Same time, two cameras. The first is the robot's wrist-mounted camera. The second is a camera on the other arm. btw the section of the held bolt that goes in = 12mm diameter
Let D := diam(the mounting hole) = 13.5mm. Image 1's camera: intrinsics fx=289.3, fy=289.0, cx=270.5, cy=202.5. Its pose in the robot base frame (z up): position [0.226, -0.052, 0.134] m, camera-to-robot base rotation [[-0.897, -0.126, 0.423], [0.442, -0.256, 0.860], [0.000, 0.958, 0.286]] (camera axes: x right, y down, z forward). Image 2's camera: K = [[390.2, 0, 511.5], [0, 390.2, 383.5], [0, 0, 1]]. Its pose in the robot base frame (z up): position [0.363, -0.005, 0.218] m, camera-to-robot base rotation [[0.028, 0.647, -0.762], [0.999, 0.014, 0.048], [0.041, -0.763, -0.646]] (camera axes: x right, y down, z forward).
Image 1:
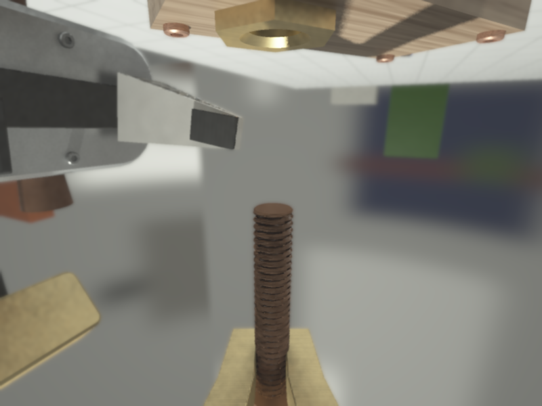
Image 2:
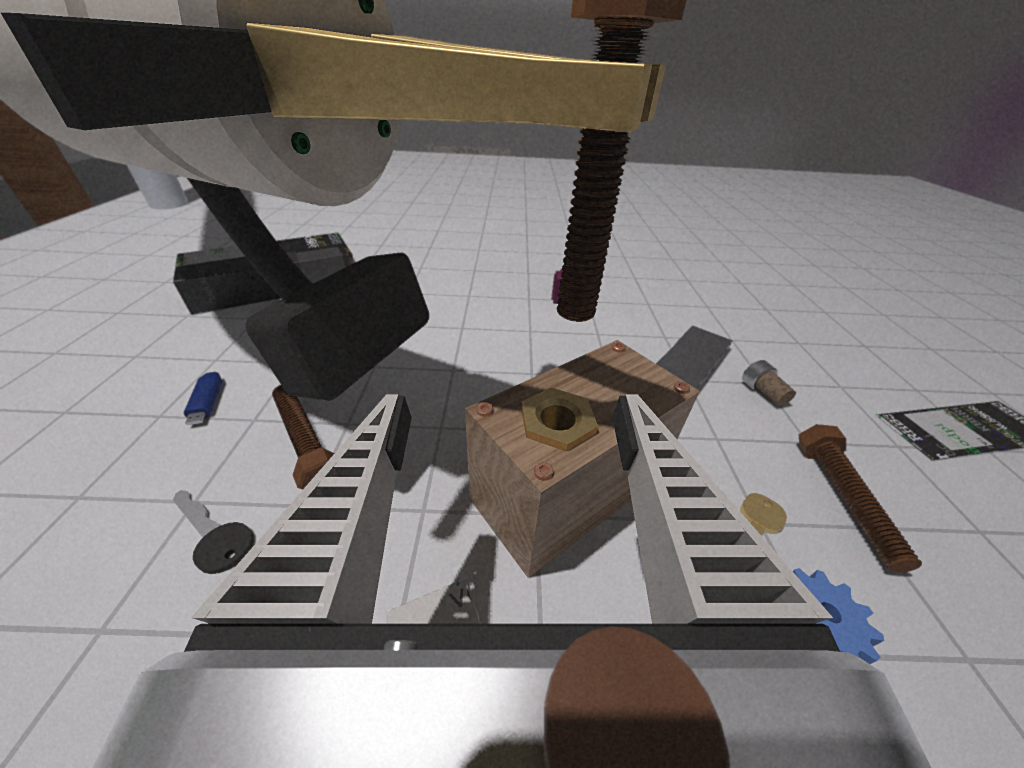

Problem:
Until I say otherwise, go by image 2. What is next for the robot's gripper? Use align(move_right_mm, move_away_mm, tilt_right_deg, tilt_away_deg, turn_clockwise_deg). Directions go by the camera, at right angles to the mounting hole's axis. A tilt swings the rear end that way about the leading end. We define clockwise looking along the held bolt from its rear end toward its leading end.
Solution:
align(-0.1, 0.4, 0, 0, 0)
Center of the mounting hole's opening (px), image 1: (275, 39)
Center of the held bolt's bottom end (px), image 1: (273, 207)
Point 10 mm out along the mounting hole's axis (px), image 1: (274, 83)
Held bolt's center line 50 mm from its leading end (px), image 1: (272, 349)
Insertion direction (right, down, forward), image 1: [0.00, -0.96, -0.29]
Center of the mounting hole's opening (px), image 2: (558, 413)
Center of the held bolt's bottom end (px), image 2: (575, 312)
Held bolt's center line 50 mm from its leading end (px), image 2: (608, 111)
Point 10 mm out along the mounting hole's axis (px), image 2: (562, 393)
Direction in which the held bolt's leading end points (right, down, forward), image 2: [-0.04, 0.76, 0.65]
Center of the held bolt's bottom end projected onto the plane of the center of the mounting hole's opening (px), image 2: (558, 414)
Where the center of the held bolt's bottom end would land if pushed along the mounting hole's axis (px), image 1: (273, 39)
